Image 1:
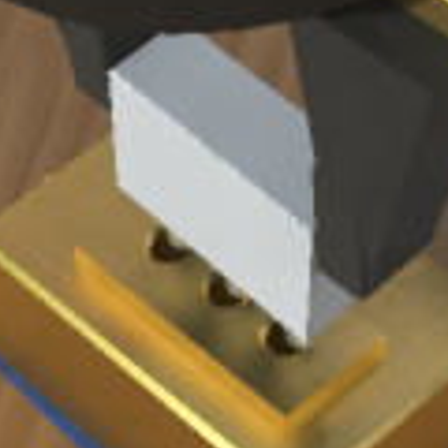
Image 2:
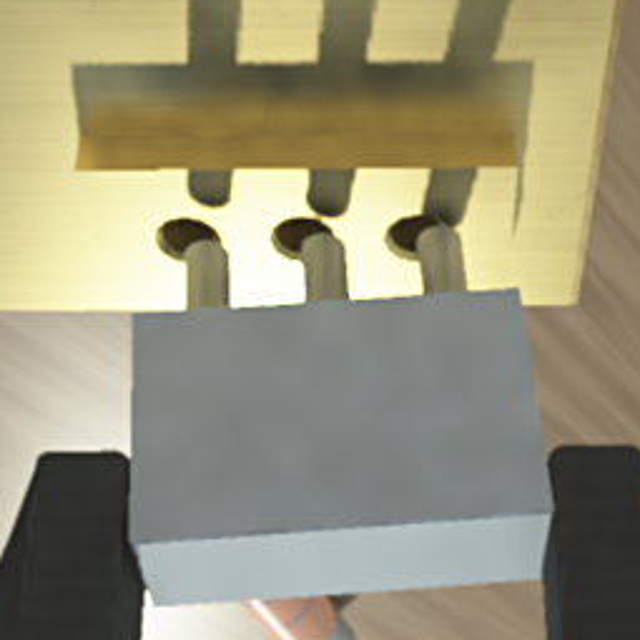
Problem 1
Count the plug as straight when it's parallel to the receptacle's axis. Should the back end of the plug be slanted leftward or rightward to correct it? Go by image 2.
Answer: It should be slanted leftward.

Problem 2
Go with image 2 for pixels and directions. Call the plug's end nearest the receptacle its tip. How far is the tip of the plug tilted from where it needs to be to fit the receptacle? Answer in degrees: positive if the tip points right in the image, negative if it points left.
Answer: -4°

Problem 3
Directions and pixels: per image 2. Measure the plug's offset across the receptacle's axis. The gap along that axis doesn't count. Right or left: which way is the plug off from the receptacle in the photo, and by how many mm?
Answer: Right, 2 mm

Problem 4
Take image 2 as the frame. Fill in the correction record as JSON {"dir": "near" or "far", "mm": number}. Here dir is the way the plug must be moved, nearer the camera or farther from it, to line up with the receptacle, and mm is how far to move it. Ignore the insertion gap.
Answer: {"dir": "far", "mm": 1}

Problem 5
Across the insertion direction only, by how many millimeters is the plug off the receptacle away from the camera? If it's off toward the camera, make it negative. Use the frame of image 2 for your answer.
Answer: -1 mm

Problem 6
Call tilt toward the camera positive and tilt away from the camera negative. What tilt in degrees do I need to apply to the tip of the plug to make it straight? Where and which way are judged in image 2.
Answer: -2°

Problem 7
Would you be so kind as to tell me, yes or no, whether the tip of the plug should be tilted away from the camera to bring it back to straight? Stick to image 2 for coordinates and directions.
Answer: Yes

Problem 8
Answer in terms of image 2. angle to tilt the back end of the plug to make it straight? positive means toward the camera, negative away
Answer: +2°
